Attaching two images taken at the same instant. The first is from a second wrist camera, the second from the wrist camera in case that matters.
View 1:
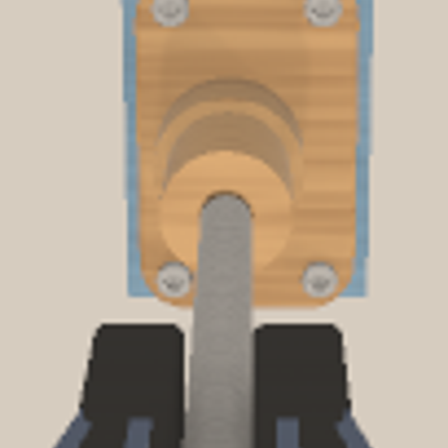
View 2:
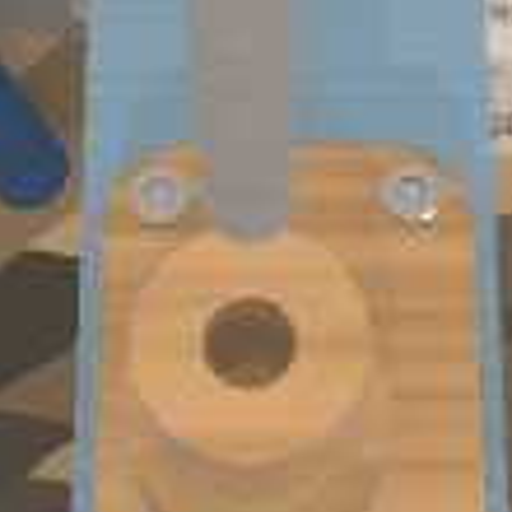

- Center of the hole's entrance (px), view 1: [226, 215]
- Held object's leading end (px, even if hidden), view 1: [226, 218]
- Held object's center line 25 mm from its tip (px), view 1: [223, 293]
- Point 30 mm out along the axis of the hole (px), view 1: [221, 300]
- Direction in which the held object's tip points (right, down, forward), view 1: [0.00, -0.31, 0.95]
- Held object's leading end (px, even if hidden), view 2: [248, 203]
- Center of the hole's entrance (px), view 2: [249, 340]
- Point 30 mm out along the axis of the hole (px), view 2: [238, 211]
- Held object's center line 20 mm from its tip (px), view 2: [242, 101]
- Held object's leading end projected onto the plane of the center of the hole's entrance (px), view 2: [253, 272]
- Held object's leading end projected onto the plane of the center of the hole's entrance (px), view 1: [228, 178]

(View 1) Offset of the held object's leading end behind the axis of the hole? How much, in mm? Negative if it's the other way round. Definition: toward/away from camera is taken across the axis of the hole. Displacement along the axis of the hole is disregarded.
-5

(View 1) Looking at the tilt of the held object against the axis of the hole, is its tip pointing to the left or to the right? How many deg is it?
0°
